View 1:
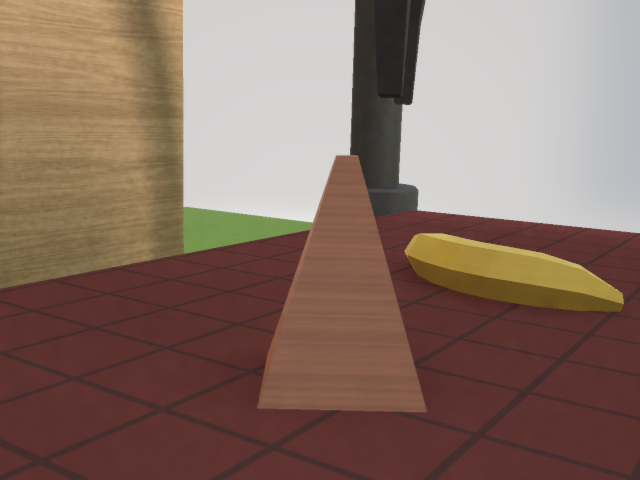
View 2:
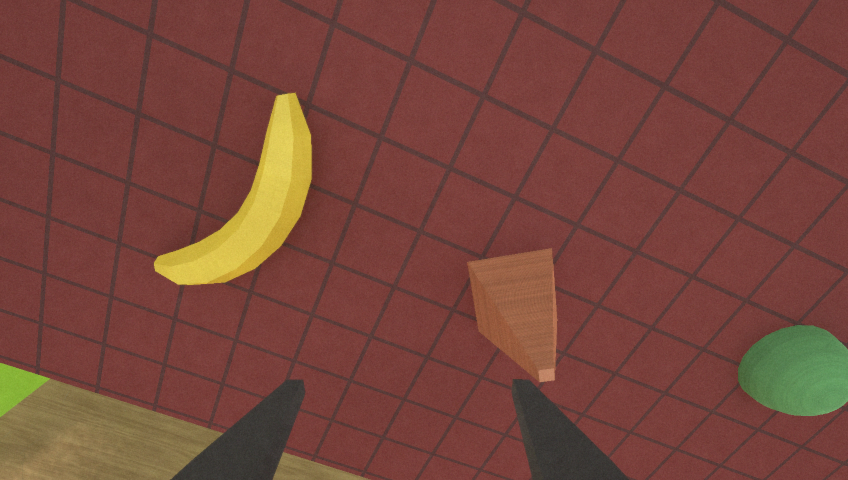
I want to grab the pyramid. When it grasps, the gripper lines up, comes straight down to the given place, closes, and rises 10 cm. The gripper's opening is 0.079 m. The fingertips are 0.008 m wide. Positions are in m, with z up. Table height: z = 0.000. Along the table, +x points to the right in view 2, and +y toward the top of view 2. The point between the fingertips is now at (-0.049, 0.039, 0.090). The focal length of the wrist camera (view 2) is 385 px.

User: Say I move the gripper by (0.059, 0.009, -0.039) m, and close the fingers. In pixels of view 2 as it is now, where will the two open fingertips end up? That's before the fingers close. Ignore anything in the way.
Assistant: (453, 311) and (625, 310)

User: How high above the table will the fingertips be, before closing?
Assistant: 0.052 m

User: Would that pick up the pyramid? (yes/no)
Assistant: no
